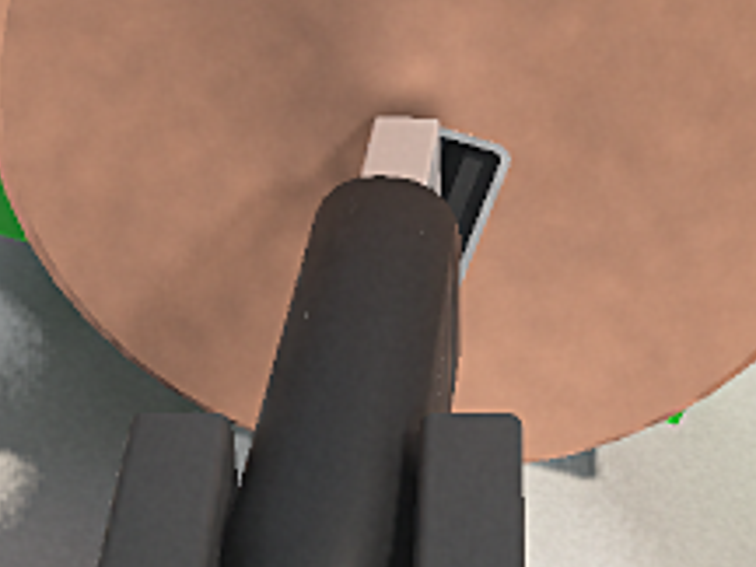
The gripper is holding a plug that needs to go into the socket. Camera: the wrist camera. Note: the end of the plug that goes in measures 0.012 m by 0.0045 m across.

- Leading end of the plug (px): (408, 190)
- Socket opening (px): (440, 215)
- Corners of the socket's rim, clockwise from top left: (432, 132), (503, 154), (447, 294), (379, 274)
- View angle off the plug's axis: 32°
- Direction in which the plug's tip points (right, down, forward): [0.07, -0.52, 0.85]
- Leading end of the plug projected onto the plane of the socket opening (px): (410, 179)
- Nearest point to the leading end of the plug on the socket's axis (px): (439, 227)
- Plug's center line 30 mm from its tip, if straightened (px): (381, 467)
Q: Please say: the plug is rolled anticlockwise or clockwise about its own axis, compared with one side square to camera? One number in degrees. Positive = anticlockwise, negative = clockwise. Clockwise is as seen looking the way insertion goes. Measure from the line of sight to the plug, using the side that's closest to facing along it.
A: 11
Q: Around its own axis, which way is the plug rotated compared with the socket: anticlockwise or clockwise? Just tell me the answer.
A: Anticlockwise
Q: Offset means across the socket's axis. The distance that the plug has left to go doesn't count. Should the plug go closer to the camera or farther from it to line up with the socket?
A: Farther
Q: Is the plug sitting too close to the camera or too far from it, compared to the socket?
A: Too close
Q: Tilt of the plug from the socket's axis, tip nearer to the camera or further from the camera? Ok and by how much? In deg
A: Further, 1°
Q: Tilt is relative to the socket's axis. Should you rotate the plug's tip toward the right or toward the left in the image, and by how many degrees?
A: Toward the left, 3°
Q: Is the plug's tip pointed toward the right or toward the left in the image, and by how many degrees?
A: Toward the right, 3°
